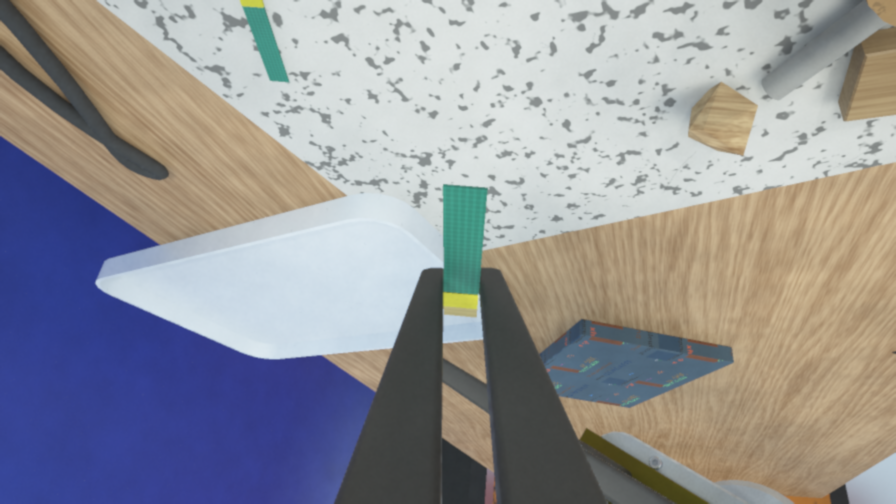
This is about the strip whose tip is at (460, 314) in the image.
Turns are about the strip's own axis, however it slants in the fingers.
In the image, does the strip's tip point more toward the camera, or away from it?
away

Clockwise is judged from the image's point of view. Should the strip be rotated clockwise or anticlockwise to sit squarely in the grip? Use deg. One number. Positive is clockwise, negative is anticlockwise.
-6.0
